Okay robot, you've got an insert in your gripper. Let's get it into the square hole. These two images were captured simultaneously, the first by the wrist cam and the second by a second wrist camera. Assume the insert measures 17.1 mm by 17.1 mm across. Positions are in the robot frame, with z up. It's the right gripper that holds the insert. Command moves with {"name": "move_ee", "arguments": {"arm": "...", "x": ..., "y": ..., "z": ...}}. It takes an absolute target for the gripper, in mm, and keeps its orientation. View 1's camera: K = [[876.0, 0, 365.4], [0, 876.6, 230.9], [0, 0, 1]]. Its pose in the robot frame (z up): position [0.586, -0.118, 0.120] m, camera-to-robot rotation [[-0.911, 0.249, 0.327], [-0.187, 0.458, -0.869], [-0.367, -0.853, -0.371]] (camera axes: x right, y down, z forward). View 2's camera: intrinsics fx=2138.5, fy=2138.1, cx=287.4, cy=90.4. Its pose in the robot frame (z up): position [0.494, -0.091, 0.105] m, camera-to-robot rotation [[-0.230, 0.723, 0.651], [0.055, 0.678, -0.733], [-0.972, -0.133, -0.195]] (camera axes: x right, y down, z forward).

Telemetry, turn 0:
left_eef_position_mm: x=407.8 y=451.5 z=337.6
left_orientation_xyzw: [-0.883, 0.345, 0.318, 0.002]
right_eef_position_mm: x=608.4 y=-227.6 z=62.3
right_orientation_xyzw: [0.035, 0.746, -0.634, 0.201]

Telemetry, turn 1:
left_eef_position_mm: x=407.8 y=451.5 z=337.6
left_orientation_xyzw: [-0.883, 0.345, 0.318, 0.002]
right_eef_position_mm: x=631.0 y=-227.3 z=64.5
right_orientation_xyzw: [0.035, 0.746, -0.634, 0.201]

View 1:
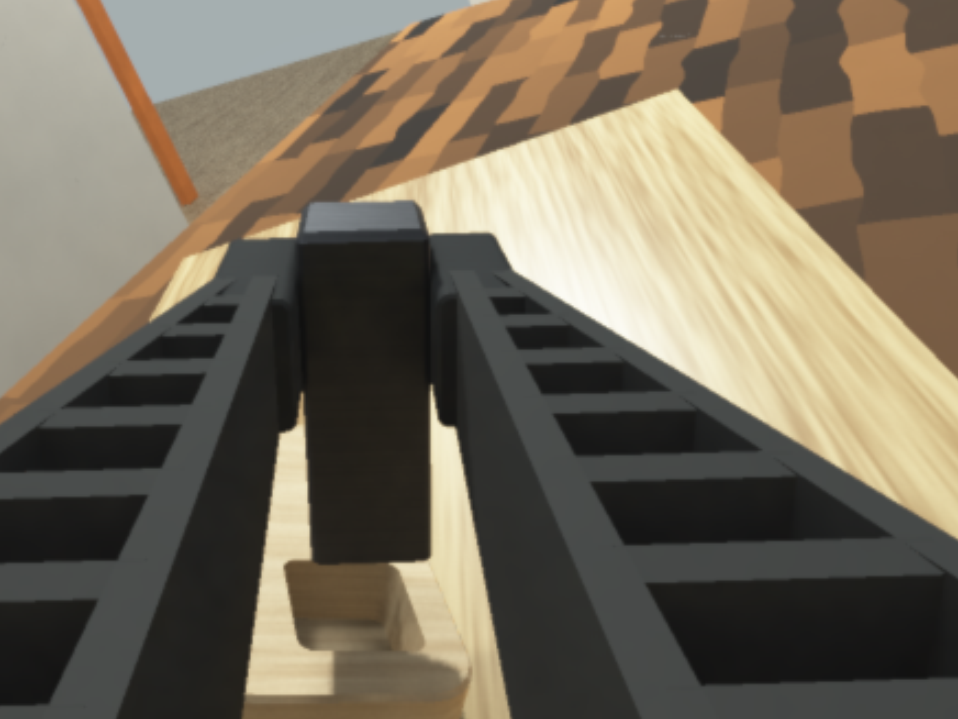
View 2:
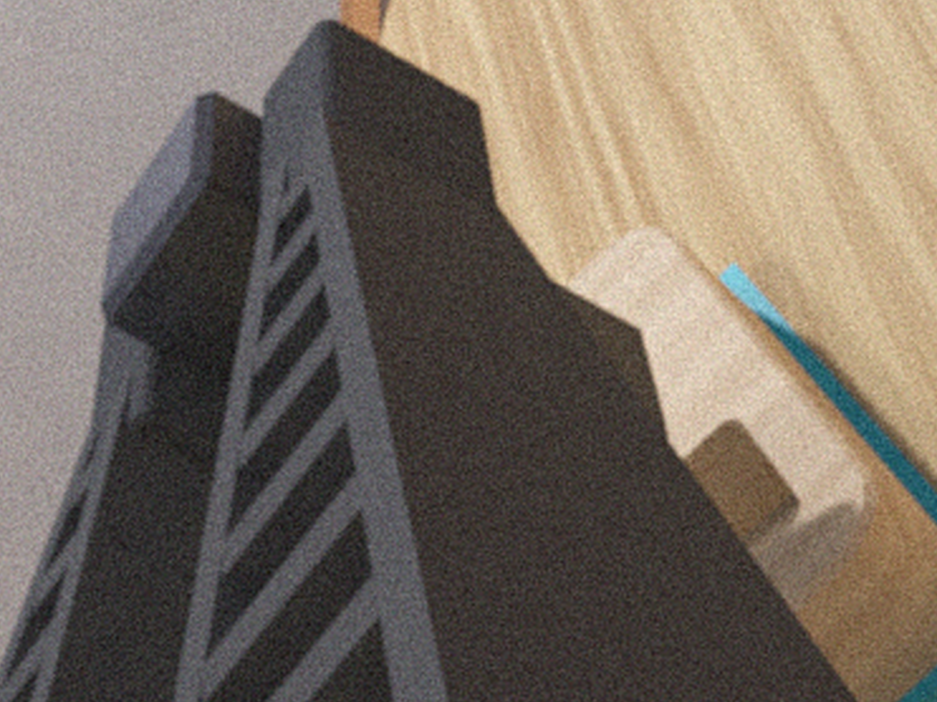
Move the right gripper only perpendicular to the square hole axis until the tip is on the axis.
{"name": "move_ee", "arguments": {"arm": "right", "x": 631.1, "y": -226.7, "z": 64.7}}
